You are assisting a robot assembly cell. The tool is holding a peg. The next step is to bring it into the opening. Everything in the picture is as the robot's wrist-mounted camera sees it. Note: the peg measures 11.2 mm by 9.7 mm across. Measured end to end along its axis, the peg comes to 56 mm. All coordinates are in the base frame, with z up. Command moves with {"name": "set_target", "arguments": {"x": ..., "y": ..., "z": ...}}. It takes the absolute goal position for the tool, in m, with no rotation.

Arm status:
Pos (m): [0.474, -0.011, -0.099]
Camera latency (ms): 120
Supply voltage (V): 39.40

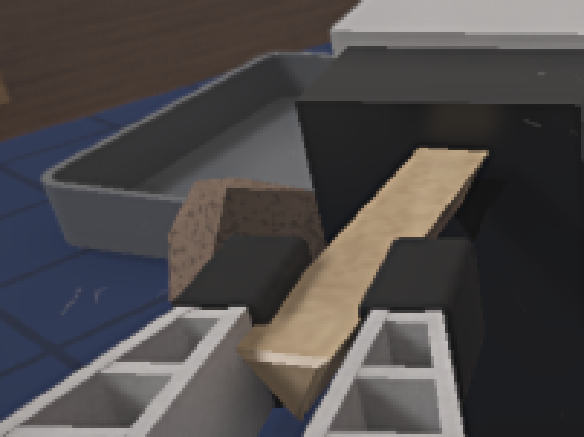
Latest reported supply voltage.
39.40 V
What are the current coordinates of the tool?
[0.474, -0.011, -0.099]
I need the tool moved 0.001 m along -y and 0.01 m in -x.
{"name": "set_target", "arguments": {"x": 0.464, "y": -0.012, "z": -0.099}}
